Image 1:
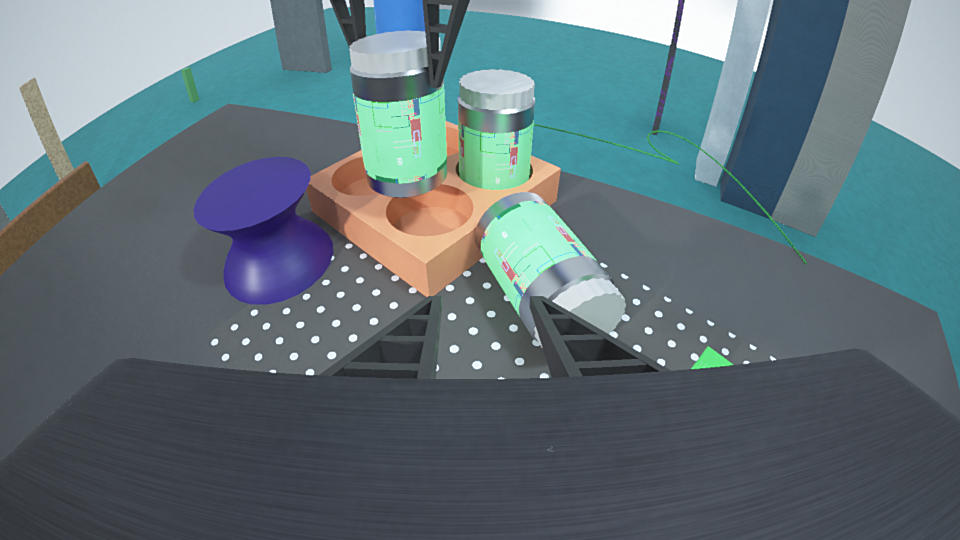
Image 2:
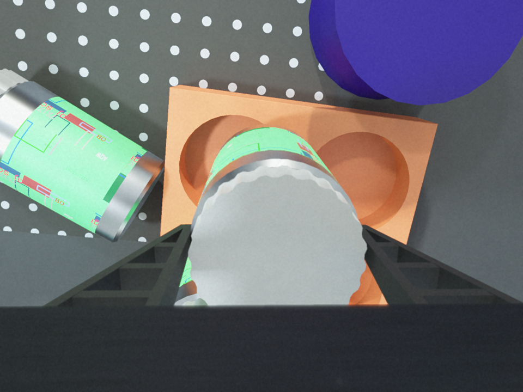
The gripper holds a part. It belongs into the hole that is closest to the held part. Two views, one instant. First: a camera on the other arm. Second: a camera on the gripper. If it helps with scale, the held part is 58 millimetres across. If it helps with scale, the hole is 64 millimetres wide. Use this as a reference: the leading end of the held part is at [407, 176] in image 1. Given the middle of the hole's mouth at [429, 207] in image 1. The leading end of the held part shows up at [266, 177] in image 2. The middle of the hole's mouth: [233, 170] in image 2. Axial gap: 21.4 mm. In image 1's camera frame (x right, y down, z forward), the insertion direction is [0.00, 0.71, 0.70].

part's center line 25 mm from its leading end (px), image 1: [404, 145]
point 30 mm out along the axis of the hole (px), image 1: [426, 172]
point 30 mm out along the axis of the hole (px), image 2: [231, 184]
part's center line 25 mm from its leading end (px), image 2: [268, 191]
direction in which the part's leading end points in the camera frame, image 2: [-0.03, -0.31, 0.95]
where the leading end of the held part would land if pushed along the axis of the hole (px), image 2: [264, 168]
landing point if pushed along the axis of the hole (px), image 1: [409, 200]

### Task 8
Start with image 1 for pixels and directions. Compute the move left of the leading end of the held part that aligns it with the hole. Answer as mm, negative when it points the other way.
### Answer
-14

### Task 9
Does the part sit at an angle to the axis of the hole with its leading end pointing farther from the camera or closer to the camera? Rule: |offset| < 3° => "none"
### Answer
none

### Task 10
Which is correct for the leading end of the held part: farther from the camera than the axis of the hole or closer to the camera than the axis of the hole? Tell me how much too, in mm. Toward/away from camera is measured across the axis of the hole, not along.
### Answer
12 mm farther
